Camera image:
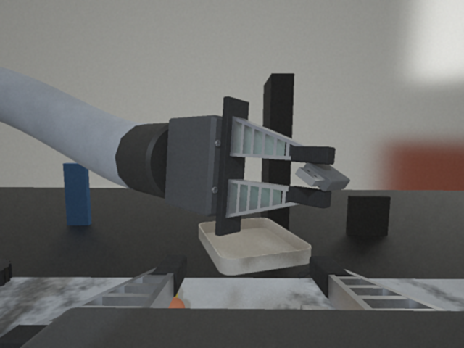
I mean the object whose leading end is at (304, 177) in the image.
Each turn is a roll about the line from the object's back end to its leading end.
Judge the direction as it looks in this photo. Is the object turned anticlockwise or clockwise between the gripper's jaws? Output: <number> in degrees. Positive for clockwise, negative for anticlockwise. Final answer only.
+30

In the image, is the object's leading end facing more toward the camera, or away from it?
Toward

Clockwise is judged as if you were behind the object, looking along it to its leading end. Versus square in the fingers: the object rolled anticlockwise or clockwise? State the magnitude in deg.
30 degrees anticlockwise
